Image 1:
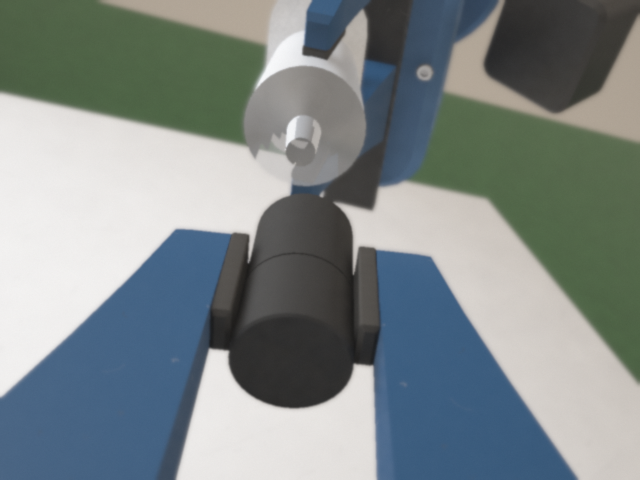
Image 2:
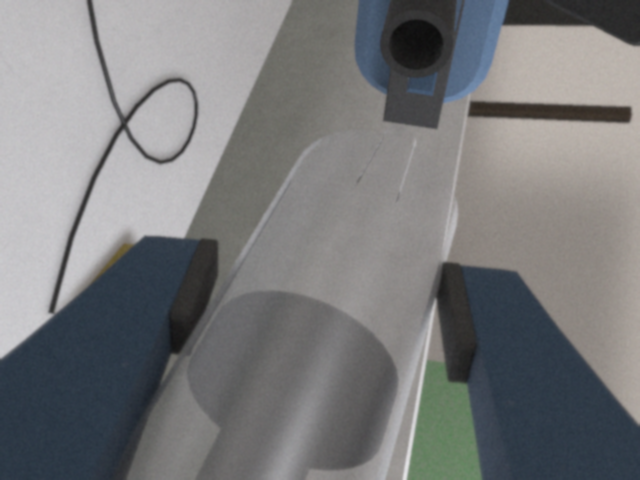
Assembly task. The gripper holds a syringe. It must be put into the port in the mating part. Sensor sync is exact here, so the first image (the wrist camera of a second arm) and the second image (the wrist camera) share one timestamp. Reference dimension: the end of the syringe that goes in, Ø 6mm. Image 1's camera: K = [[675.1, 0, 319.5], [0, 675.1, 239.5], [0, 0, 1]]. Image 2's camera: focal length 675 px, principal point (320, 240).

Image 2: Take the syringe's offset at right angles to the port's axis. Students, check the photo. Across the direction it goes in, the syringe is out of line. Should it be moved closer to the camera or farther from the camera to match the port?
Closer
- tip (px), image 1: (300, 152)
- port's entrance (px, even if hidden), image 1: (304, 236)
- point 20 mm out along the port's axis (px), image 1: (312, 168)
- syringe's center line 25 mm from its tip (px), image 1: (306, 115)
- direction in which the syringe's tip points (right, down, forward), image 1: [-0.02, 0.40, -0.92]
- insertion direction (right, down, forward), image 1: [-0.04, 0.52, -0.85]
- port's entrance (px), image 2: (416, 45)
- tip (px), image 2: (399, 139)
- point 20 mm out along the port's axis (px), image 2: (405, 107)
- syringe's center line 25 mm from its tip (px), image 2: (350, 252)
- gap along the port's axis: 25 mm
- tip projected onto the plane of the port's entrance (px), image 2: (414, 56)
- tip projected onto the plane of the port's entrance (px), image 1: (288, 234)
